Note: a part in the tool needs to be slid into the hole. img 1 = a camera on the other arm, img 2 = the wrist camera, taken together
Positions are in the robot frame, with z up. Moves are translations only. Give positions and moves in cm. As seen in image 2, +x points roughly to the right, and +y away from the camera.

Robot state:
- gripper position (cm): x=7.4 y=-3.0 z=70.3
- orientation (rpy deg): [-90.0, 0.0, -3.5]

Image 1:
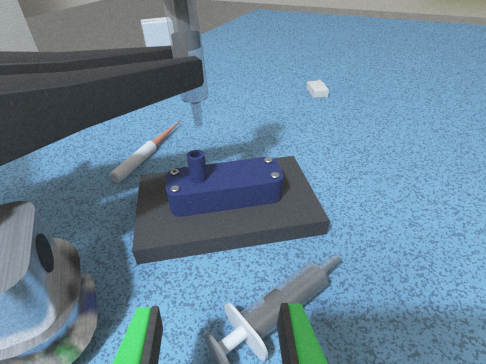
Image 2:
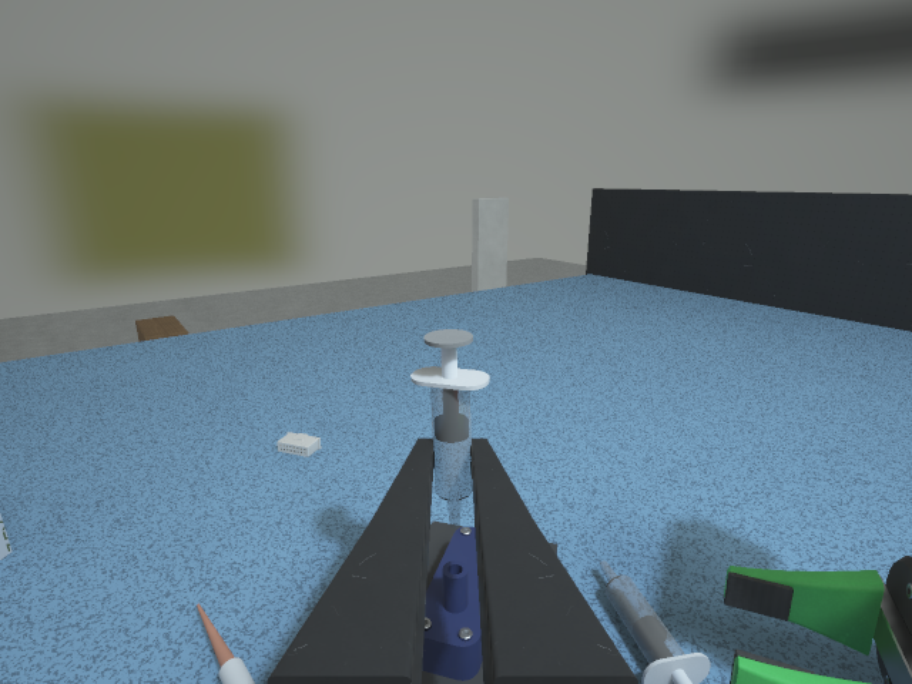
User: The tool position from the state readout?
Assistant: x=7.4 y=-3.0 z=70.3
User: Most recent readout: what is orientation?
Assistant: [-90.0, 0.0, -3.5]
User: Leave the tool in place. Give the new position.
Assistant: x=7.4 y=-3.0 z=70.3
